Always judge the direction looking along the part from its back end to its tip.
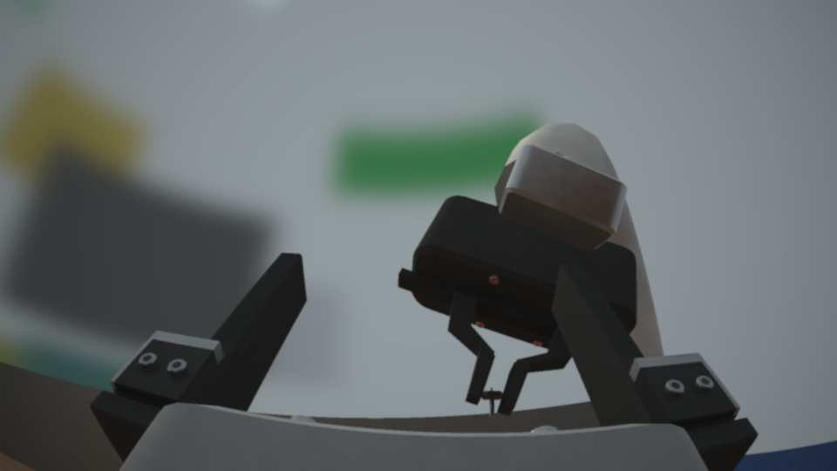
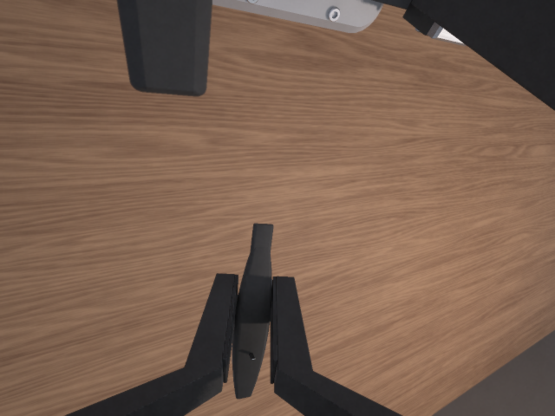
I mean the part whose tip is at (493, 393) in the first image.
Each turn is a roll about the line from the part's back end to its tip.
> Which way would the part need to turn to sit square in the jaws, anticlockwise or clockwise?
Anticlockwise
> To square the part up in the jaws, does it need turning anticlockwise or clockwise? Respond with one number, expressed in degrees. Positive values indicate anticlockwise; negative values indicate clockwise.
19.2
